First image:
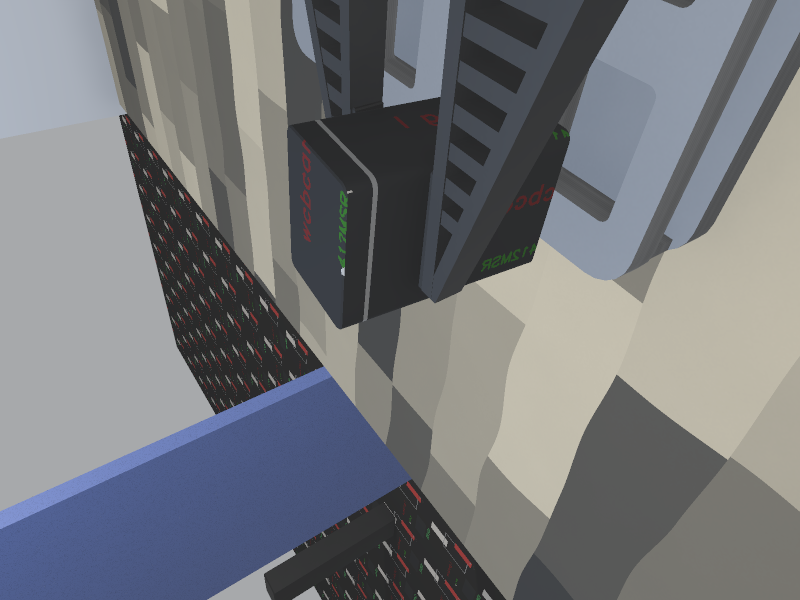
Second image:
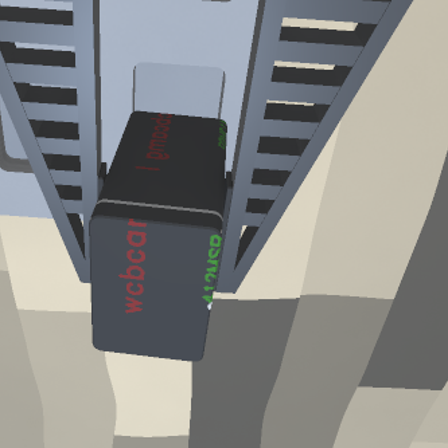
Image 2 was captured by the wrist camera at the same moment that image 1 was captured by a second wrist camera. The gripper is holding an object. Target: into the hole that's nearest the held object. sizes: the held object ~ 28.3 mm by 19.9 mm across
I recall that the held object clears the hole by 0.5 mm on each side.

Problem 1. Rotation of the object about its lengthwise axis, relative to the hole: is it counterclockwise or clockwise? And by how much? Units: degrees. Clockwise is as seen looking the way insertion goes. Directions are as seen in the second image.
0°
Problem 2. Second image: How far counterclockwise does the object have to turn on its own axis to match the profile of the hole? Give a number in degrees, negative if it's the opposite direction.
0
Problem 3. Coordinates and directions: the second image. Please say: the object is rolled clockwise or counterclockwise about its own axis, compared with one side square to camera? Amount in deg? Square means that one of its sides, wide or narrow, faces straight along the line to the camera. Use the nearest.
6° counterclockwise
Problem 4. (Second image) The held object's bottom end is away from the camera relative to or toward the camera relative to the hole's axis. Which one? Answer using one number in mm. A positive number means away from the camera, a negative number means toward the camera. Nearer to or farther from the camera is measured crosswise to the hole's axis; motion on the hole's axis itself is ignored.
+3.0
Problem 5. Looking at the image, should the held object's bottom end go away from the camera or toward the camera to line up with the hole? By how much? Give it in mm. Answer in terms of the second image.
3.0 mm toward
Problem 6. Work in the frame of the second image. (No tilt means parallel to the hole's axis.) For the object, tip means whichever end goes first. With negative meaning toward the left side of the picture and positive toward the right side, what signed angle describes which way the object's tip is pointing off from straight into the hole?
+4°
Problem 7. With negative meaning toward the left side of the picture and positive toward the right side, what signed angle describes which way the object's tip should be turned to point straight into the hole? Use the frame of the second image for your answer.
-4°
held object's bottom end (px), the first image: (515, 176)
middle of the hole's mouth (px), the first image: (589, 138)
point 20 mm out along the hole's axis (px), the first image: (516, 162)
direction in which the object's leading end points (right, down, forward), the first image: [0.86, -0.29, 0.43]
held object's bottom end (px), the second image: (173, 178)
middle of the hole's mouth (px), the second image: (175, 128)
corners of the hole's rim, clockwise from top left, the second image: (133, 61), (226, 68), (211, 186), (130, 180)
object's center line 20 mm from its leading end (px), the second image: (164, 227)
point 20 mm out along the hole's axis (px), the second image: (173, 166)
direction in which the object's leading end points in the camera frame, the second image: [0.11, -0.66, 0.74]
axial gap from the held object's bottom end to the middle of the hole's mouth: 19.5 mm
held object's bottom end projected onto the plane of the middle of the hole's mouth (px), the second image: (175, 140)
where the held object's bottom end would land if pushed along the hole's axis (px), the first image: (585, 152)
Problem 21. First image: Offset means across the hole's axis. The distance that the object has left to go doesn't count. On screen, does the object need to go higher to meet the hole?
Yes
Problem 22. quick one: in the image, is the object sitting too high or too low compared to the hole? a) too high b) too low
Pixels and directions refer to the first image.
b
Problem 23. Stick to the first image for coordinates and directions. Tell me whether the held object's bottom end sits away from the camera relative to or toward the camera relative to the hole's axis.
away
